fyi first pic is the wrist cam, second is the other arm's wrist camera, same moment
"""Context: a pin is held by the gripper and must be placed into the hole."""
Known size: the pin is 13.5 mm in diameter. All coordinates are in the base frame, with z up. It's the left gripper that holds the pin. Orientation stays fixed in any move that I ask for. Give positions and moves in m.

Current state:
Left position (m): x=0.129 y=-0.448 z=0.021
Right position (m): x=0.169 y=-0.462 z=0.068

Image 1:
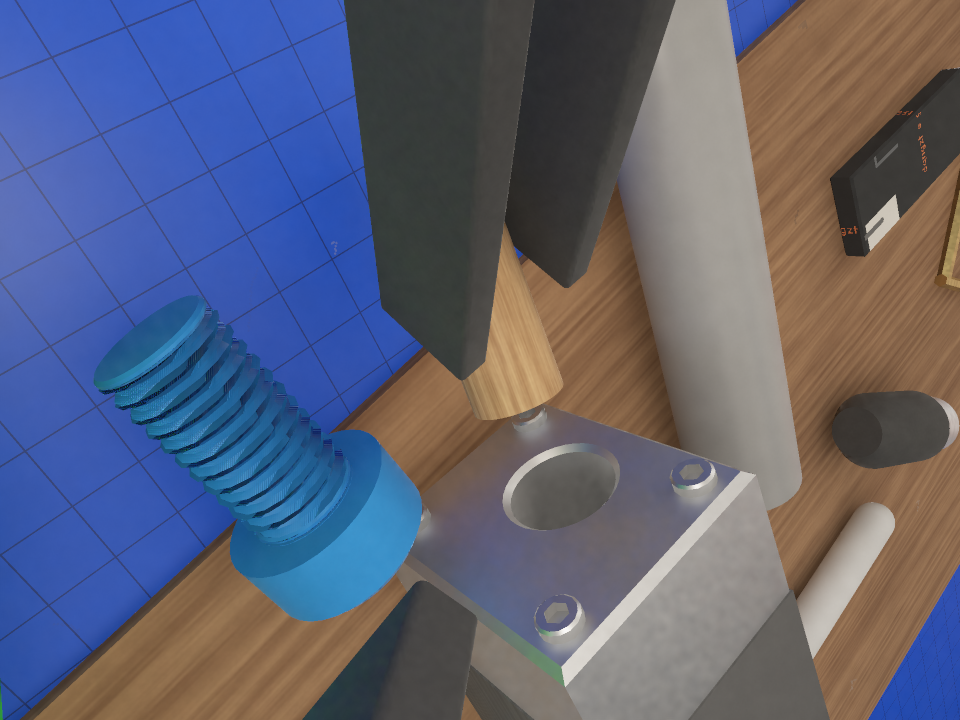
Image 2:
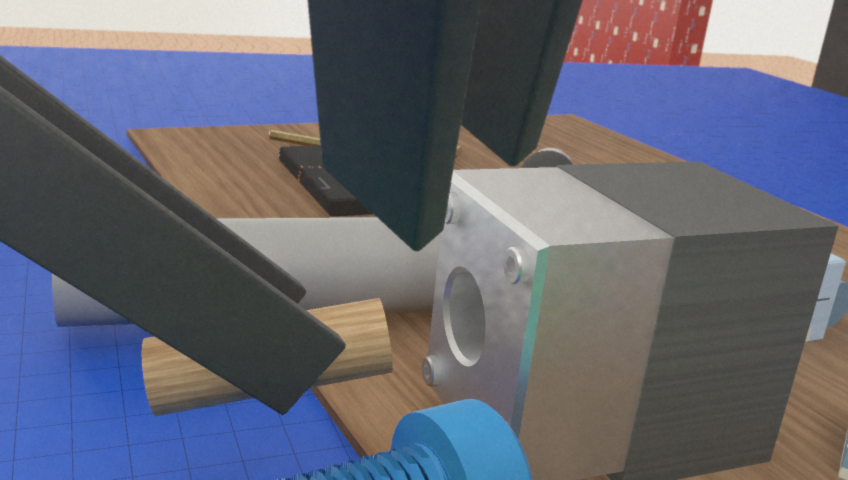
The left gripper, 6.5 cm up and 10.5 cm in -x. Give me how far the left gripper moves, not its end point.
x=-0.105 y=0.000 z=0.065
